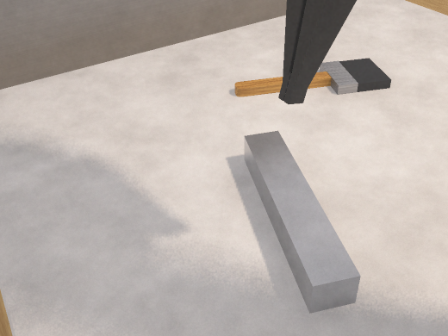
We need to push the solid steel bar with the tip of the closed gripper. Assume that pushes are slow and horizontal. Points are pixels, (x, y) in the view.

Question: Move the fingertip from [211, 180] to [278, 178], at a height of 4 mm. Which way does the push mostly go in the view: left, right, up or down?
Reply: right

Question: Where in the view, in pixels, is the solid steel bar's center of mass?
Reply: [291, 206]

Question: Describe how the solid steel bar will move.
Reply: It slides, and turns clockwise by about 20° (seen from above).
